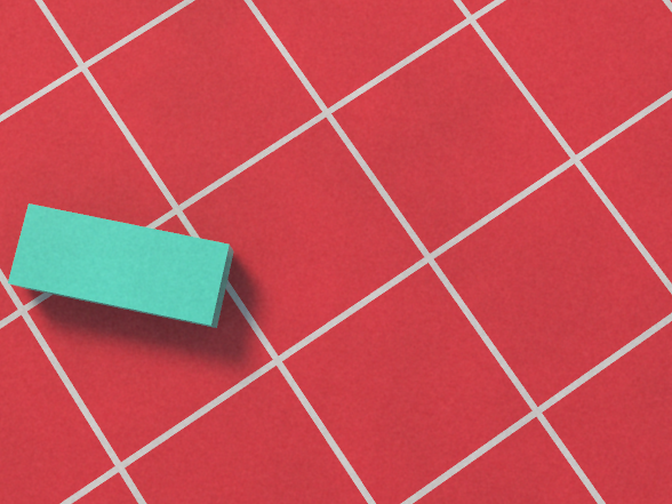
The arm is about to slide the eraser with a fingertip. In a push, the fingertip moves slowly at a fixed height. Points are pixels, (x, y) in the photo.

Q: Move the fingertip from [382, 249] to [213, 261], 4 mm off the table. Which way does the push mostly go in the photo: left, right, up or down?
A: left

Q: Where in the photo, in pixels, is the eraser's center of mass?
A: [124, 266]

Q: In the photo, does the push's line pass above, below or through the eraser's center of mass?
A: Through it

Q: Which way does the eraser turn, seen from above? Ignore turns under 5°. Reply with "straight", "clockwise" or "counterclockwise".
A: straight
